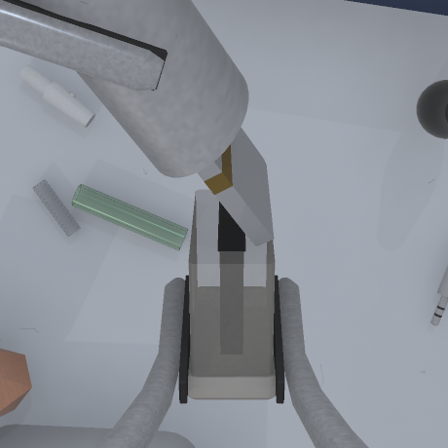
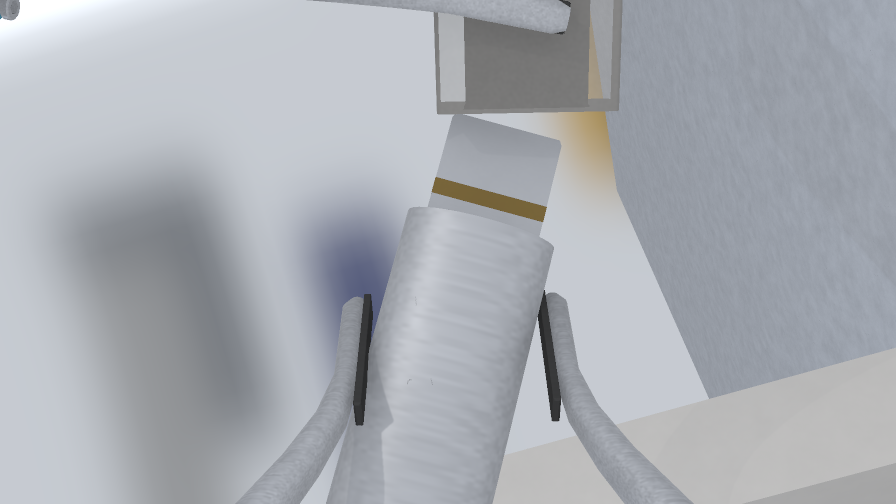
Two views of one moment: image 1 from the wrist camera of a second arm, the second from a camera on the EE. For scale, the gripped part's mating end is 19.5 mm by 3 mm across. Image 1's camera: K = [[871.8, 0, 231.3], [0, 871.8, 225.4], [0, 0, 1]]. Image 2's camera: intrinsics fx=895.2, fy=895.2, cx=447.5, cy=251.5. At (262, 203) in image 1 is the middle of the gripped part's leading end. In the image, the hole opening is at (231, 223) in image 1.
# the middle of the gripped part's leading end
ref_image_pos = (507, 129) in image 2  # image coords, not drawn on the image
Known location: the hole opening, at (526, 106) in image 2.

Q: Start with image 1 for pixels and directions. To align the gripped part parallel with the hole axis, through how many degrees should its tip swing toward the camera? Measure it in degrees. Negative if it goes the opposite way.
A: 18

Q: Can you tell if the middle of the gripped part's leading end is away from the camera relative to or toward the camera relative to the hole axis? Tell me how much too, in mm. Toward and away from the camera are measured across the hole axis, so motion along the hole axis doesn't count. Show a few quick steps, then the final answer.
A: Image 1: tip at (262, 203), hole at (231, 223)
Image 2: tip at (507, 129), hole at (526, 106)
Let g be the gap along the axis, d the offset away from image 1's camera, and s the offset to the right in image 1
s ≈ 4.9 mm
In image 1 it looks 3.1 mm out along the axis: 0.91 g + 0.41 d - 0.01 s = 3.1
In image 2 it looks -3.3 mm across the axis (right is positive): 1.0 d - 0.05 s = -3.3
Solving: g = 4.8 mm, d = -3.1 mm
=> Toward, 3.1 mm

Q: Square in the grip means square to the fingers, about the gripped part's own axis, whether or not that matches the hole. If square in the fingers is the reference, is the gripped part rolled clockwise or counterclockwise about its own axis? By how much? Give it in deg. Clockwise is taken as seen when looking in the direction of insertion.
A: Clockwise, 4 degrees

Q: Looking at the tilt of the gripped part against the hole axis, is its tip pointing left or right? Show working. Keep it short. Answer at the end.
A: Tip at (262, 203)
30 mm back along its center line: (154, 60)
If it were straight, that would be at (265, 10)
The difference has a component of 108.6 px left
At about 7.1 px/mm, that's 108.6 / 7.1 = 15.3 mm
Its rear end leans asin(15.3 / 30) = 31° that way, so its tip points right
=> Right

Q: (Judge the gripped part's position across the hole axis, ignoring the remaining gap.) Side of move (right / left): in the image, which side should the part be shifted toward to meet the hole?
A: Left

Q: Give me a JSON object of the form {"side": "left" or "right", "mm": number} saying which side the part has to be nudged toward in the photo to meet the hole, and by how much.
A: {"side": "left", "mm": 4.9}

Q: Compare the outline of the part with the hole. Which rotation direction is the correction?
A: Counterclockwise

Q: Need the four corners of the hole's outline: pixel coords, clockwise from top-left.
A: (221, 199), (242, 199), (243, 250), (219, 250)

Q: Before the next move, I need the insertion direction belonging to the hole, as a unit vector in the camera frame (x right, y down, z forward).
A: [0.00, 0.91, 0.41]

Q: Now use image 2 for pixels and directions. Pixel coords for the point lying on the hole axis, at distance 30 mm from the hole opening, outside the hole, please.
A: (526, 274)

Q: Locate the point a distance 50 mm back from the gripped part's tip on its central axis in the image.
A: (433, 410)

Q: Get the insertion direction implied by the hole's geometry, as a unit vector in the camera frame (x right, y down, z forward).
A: [-0.03, -0.95, -0.32]

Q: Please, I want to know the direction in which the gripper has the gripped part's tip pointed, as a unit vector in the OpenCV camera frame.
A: [0.25, -0.94, 0.21]

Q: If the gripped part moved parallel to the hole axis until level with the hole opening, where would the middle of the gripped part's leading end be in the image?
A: (507, 101)

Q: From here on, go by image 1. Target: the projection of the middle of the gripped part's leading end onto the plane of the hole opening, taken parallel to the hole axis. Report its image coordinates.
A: (261, 231)

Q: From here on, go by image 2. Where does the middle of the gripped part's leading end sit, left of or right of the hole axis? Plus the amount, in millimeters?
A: Left, 3.2 mm
